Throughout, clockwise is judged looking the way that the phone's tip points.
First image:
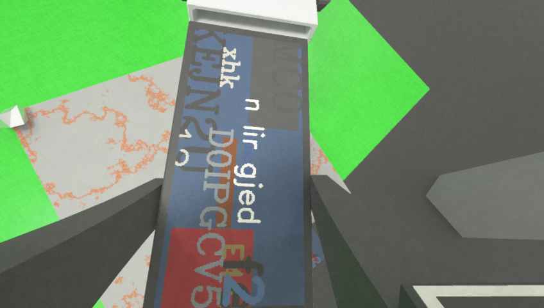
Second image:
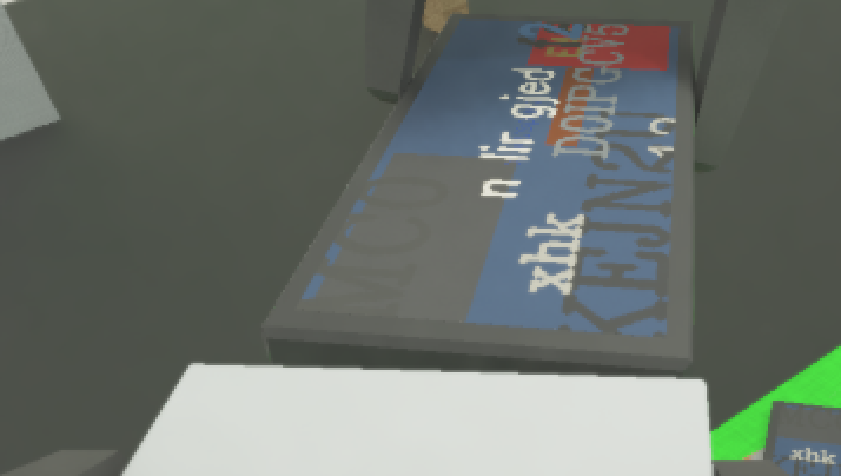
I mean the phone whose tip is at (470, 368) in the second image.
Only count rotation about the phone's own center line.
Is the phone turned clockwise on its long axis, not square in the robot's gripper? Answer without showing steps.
yes
